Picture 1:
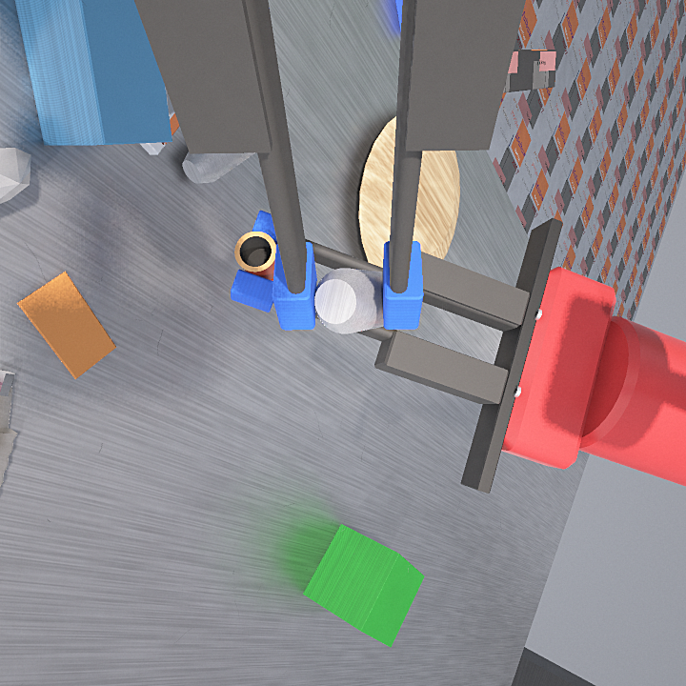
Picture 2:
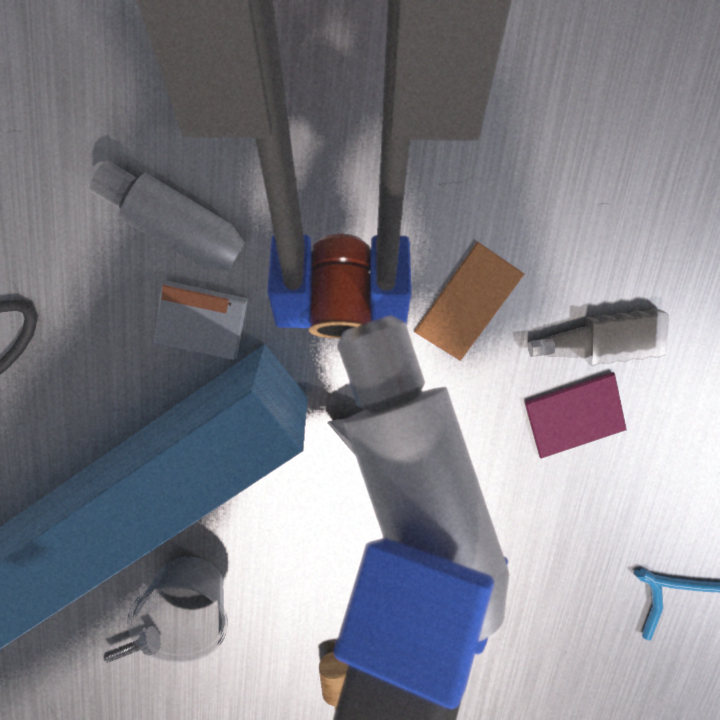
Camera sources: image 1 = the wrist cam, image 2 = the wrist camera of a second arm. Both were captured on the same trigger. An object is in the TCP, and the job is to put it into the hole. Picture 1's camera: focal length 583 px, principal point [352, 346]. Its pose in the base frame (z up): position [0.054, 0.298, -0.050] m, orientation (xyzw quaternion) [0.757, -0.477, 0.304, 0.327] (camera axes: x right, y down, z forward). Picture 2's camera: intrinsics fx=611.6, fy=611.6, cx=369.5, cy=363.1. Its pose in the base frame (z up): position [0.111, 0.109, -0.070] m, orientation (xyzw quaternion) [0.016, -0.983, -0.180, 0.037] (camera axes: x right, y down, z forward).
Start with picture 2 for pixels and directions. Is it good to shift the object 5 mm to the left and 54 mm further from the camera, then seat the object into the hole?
Not yet. Swing the object's back end 19° to the left and 13° nearer to the camera, pivoting on its leading end. Then make that move, and guide it straight in.
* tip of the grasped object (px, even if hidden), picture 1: [388, 298]
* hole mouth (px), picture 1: [255, 251]
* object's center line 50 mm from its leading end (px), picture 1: [339, 301]
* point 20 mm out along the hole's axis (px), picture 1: [244, 232]
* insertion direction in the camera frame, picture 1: [0.02, 0.17, 0.99]
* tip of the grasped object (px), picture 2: [367, 323]
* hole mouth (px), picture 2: [340, 330]
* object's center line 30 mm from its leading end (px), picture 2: [425, 495]
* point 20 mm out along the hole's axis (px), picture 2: [339, 408]
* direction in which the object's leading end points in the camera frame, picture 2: [-0.32, -0.95, -0.02]
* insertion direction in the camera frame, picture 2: [0.00, -0.98, 0.21]
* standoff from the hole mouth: 13 mm
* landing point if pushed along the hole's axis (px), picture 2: [367, 247]
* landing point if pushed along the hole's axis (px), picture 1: [387, 307]
